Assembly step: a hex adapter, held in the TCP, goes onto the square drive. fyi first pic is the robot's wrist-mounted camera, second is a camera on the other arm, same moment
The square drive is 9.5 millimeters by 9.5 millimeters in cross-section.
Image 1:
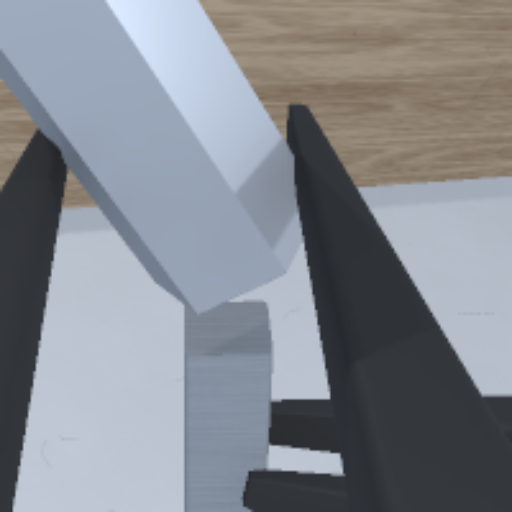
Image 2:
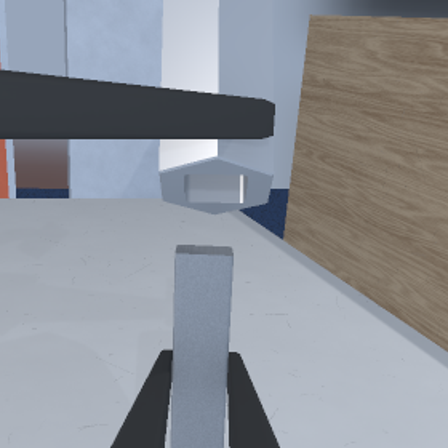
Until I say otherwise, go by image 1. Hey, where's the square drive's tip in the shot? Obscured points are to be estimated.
(227, 327)

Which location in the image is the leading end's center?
(238, 245)

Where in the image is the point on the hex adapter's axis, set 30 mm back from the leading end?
(84, 20)

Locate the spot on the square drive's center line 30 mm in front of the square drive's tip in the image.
(232, 80)

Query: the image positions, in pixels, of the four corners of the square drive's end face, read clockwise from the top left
(184, 302), (267, 301), (273, 354), (184, 355)

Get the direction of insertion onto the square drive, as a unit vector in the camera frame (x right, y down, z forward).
[-0.02, 0.86, 0.50]

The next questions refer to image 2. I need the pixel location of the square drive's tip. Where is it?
(204, 249)

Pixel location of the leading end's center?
(215, 189)

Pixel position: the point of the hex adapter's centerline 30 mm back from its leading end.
(217, 22)

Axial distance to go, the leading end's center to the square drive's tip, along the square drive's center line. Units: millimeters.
9.9 mm

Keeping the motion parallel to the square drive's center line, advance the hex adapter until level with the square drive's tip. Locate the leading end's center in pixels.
(213, 251)

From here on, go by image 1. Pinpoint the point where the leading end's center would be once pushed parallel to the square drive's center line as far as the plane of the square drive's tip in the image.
(236, 319)

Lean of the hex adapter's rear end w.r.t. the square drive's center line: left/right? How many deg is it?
Left, 30°

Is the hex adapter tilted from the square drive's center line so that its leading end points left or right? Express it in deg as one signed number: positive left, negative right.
-30

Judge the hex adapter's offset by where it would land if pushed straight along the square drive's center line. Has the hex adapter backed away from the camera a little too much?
Yes

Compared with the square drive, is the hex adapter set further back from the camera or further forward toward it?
Further back

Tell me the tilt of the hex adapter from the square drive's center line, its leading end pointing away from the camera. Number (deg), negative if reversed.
4

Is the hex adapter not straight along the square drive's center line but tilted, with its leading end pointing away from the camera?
Yes
